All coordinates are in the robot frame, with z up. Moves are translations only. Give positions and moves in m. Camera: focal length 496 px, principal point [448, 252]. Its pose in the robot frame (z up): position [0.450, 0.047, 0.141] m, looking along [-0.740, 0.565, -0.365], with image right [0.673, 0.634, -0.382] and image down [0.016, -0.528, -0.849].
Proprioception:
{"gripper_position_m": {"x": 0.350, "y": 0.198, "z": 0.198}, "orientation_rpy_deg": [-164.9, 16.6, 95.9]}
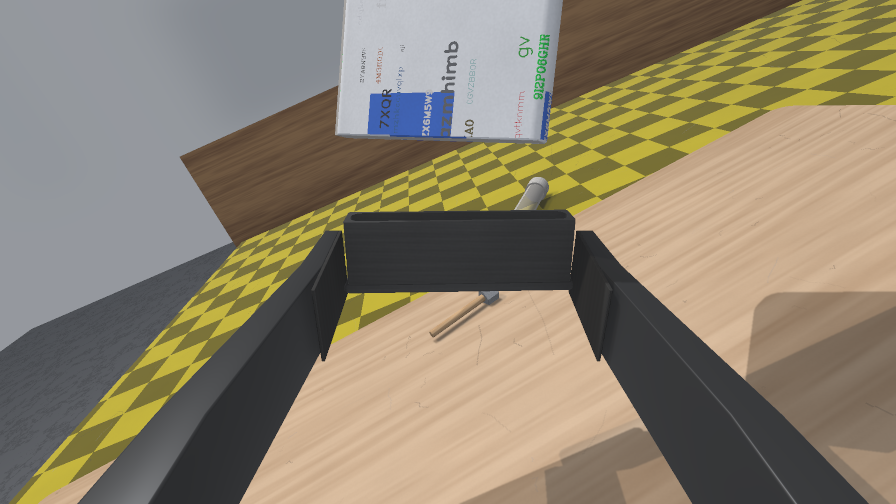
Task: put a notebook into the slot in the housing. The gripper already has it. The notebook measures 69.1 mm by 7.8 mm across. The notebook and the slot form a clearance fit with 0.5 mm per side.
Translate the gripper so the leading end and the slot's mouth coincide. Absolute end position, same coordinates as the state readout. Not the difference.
{"x": 0.345, "y": 0.200, "z": 0.171}
